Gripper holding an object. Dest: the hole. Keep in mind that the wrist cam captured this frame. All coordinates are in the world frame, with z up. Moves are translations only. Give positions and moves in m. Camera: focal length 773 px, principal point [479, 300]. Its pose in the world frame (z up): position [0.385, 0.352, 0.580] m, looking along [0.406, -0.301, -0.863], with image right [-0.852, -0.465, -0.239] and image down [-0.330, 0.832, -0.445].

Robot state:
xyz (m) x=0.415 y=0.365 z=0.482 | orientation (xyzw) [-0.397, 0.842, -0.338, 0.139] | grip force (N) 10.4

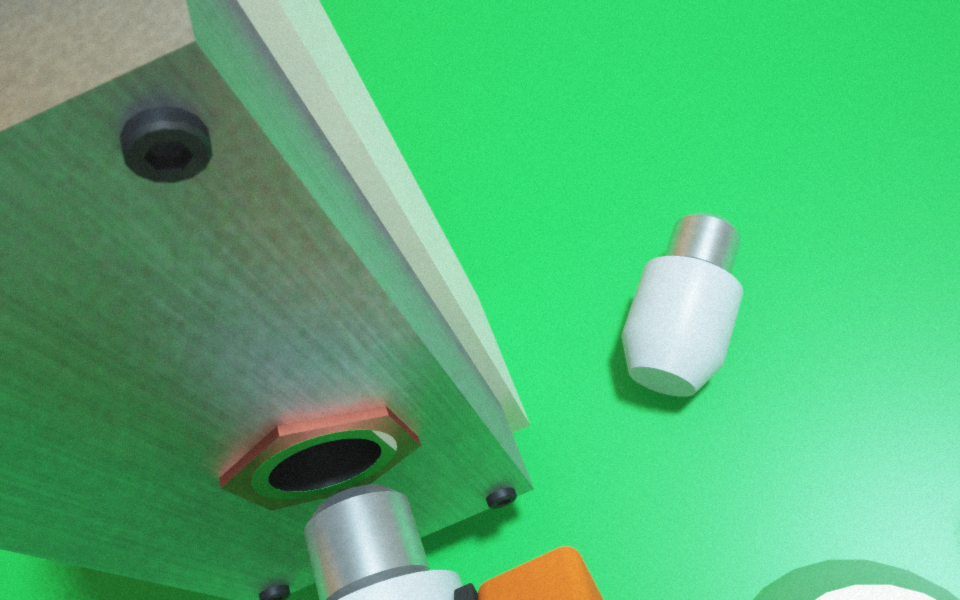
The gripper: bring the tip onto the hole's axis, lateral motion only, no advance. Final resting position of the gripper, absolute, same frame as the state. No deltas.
x=0.415 y=0.365 z=0.489

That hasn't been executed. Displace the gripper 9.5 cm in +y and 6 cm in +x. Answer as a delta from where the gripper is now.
x=0.060 y=0.095 z=0.000

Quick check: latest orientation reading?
[-0.397, 0.842, -0.338, 0.139]
